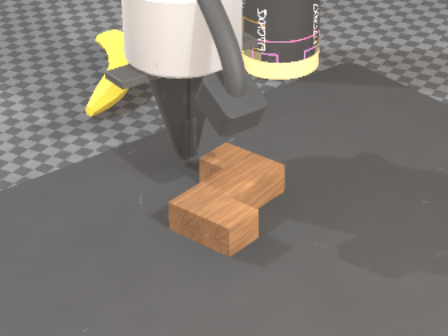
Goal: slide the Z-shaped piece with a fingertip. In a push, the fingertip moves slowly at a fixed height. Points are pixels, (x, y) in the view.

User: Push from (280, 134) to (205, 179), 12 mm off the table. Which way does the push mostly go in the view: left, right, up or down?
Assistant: left

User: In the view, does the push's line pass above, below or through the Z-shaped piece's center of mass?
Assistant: Above it

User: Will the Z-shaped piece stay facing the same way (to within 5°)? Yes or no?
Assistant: No
